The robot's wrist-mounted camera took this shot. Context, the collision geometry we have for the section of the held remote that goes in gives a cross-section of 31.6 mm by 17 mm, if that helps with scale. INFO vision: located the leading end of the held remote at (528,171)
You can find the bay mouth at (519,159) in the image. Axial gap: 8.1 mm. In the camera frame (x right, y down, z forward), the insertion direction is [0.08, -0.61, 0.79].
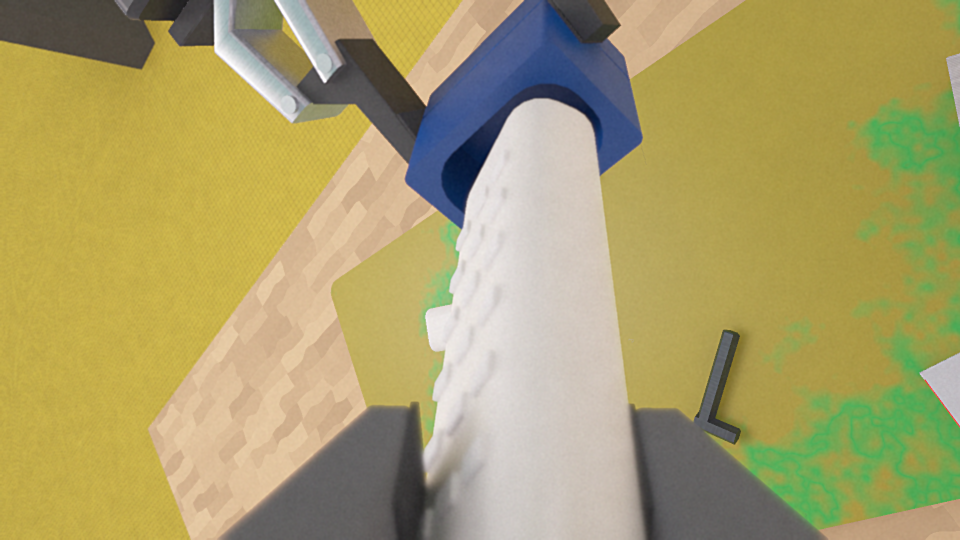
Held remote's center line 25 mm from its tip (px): (526,247)
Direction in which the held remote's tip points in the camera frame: [0.07, -0.62, 0.79]
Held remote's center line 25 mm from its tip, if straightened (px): (525,246)
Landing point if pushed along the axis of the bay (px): (529,152)
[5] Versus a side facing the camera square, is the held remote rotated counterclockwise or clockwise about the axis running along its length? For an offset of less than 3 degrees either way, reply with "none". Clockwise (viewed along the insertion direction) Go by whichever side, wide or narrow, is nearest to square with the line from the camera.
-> Clockwise
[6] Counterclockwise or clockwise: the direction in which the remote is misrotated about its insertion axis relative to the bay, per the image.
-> counterclockwise
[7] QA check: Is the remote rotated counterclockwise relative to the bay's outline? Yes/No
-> Yes
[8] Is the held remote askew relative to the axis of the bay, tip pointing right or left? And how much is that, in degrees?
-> 0 degrees
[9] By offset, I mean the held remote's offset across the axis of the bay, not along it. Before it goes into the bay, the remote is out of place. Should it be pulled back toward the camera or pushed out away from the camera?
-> Pushed out
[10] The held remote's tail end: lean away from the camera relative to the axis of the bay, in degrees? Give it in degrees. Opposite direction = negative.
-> 0
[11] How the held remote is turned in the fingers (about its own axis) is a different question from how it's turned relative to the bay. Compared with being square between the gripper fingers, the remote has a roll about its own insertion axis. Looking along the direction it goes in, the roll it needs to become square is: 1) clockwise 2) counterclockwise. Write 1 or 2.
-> 2
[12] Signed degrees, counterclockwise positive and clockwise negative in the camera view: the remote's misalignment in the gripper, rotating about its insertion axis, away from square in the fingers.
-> -26°
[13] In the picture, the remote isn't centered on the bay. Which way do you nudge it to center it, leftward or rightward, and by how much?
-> Leftward, 1.9 mm
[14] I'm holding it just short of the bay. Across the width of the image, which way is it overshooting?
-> To the right.
